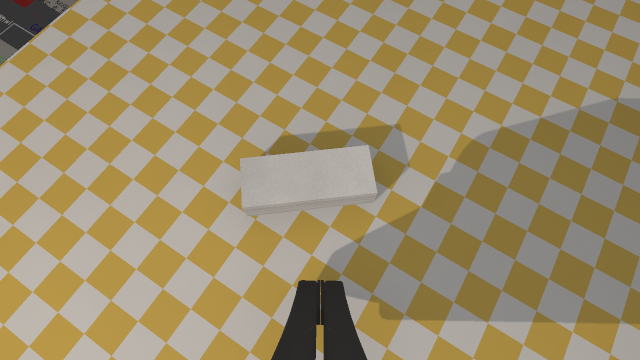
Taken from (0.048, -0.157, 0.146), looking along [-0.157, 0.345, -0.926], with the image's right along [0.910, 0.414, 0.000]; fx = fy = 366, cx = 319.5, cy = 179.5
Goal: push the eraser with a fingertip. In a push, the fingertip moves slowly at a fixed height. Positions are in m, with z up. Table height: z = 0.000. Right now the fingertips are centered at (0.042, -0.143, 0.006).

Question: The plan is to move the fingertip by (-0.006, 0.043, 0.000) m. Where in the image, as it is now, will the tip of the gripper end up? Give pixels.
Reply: (349, 182)

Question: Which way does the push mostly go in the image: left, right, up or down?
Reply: up

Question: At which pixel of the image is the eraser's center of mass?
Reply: (307, 180)

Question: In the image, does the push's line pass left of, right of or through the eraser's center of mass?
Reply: Right of it

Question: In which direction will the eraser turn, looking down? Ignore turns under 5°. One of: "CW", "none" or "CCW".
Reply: CCW

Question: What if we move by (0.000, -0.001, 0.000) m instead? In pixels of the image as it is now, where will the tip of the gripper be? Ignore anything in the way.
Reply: (319, 289)
